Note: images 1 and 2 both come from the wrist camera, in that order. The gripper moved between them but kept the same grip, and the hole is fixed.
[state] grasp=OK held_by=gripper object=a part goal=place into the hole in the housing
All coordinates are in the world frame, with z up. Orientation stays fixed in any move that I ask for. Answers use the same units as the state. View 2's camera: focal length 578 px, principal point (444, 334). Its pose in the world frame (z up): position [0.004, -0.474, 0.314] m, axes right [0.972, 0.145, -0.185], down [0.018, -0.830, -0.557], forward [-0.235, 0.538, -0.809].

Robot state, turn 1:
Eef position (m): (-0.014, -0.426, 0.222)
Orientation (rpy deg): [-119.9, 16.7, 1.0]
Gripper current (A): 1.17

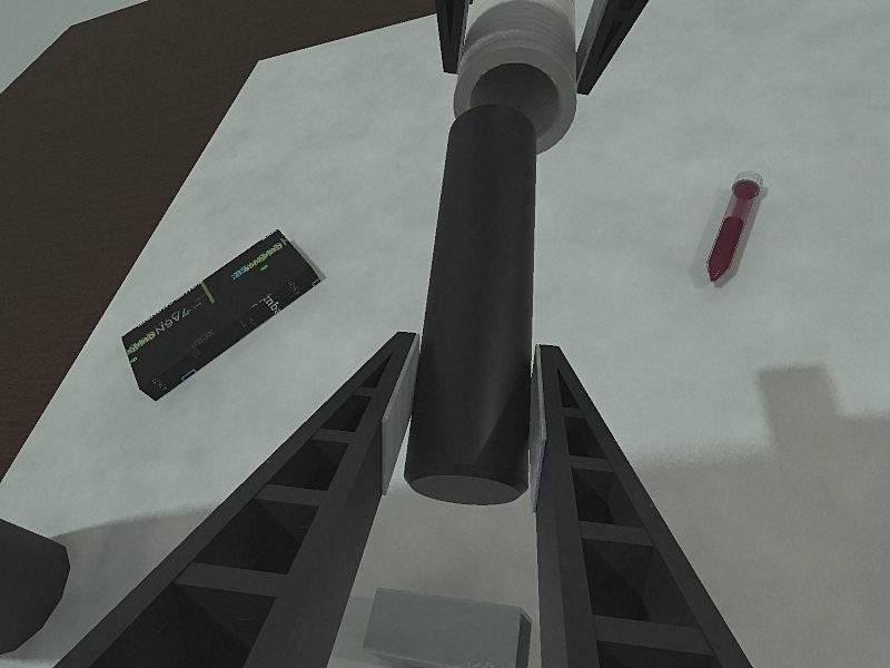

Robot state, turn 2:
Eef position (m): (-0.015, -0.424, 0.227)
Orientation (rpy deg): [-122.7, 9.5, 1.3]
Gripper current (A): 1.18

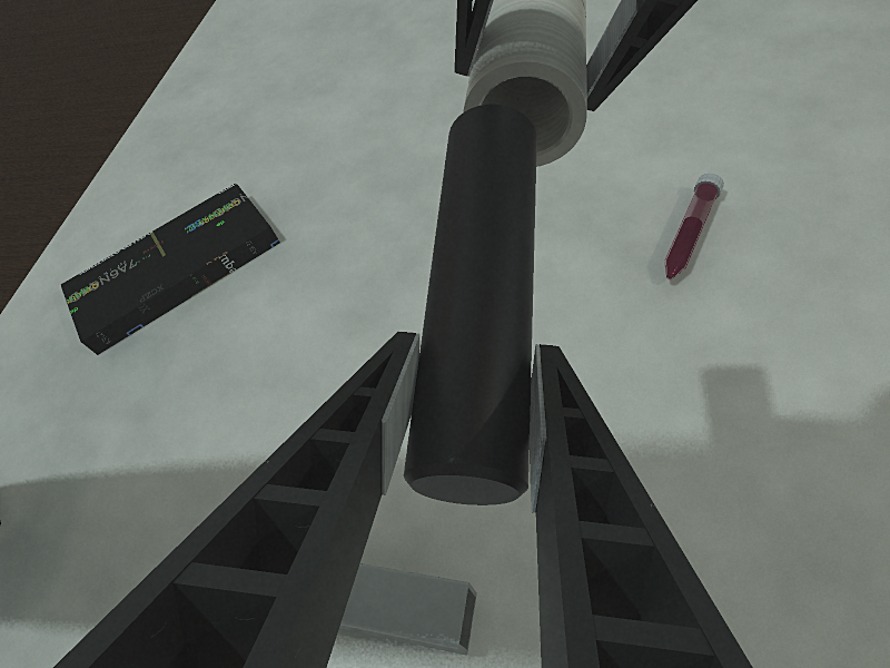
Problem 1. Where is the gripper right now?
(-0.015, -0.424, 0.227)
